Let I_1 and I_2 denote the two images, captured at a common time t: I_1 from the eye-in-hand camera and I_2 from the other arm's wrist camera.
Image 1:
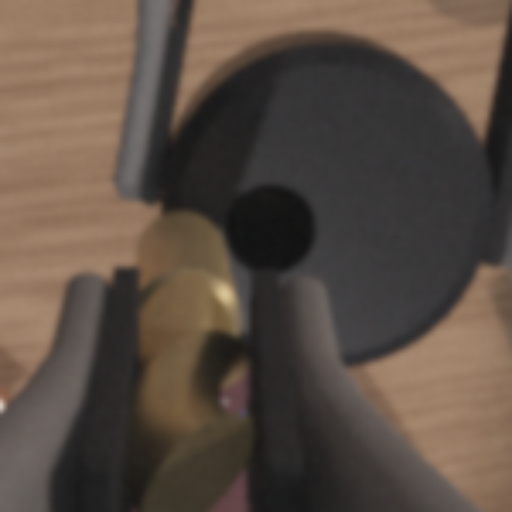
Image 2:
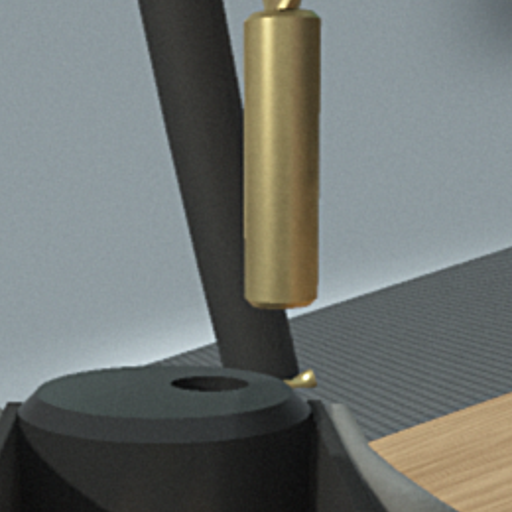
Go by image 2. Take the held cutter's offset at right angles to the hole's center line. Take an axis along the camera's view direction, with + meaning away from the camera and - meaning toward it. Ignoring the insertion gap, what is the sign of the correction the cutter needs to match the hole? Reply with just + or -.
-

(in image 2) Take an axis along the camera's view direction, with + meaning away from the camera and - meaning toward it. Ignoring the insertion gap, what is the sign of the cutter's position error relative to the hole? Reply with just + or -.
+

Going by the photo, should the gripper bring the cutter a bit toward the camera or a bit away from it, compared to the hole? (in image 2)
A bit toward the camera, 4 mm.

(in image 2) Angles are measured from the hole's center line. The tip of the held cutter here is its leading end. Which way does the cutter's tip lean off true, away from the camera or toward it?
Away

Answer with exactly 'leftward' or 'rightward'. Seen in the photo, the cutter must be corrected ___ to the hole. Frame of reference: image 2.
leftward

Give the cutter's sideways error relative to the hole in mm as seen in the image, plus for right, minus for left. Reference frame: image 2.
+10 mm
